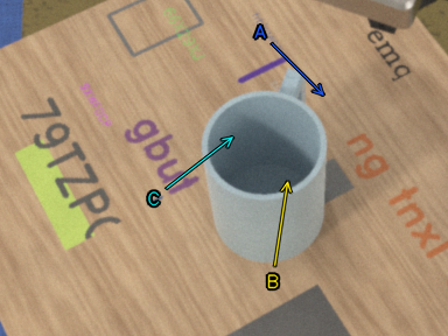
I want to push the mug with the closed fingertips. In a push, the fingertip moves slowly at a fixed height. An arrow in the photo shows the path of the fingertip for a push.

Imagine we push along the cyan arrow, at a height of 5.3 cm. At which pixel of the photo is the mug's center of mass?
[269, 176]

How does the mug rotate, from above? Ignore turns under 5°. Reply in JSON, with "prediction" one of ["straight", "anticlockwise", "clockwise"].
{"prediction": "clockwise"}
